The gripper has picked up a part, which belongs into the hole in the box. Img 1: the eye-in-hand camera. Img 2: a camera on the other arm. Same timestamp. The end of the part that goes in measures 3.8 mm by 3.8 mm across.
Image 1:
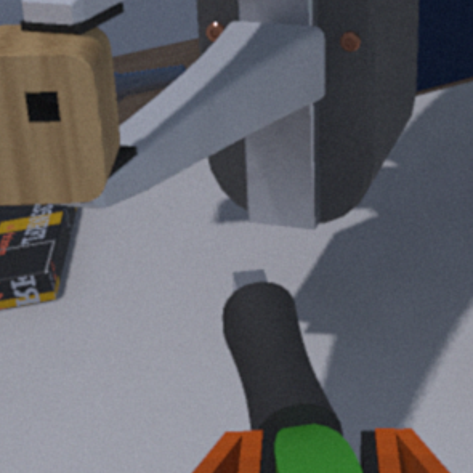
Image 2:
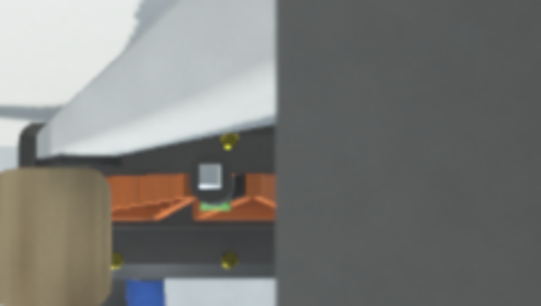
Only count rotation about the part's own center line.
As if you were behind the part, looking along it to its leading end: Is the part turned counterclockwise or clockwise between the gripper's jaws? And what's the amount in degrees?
0 degrees
